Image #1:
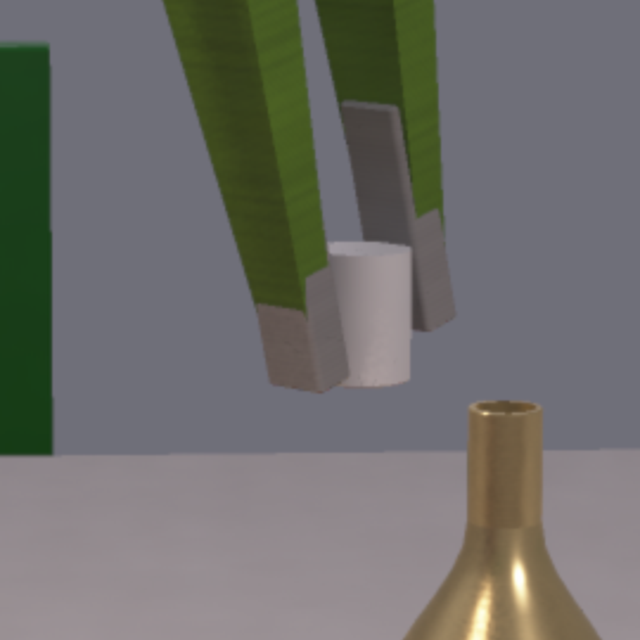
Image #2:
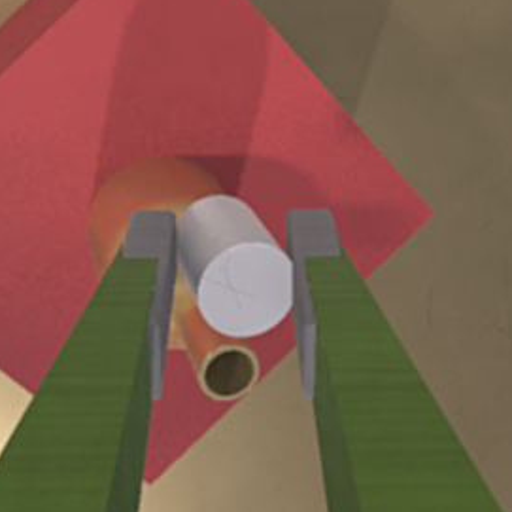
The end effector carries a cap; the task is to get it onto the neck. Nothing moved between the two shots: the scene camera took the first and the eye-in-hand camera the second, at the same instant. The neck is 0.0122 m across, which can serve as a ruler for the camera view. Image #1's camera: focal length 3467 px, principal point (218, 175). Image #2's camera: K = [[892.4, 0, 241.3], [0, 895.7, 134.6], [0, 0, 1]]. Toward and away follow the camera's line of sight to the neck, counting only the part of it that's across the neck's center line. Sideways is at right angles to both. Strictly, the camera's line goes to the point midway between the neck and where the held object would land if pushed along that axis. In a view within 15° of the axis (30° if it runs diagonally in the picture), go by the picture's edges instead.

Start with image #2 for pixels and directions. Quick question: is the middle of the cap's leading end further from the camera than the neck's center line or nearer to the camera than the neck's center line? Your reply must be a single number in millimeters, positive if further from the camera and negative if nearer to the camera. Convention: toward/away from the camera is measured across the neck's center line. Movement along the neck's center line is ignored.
-27.6
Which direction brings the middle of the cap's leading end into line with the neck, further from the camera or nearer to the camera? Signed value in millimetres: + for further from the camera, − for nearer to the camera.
27.6
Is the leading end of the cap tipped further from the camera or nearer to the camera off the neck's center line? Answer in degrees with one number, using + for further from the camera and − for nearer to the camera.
-0.1
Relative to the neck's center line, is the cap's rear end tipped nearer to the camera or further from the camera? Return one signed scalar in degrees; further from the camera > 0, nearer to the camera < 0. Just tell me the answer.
0.1
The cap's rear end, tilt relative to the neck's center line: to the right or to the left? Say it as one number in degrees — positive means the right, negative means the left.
0.1
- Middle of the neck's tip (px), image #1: (505, 407)
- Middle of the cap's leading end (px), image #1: (361, 378)
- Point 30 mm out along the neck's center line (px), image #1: (507, 223)
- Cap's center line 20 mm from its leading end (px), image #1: (361, 260)
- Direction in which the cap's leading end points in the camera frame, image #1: [0.00, 0.99, 0.13]
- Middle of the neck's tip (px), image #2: (229, 373)
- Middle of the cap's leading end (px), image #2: (215, 237)
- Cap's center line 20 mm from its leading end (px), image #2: (244, 284)
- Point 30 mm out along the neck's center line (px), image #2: (274, 469)
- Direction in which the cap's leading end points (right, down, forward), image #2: [-0.26, -0.28, 0.92]
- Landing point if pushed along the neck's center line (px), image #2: (214, 235)
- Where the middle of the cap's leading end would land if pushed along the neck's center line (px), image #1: (361, 385)
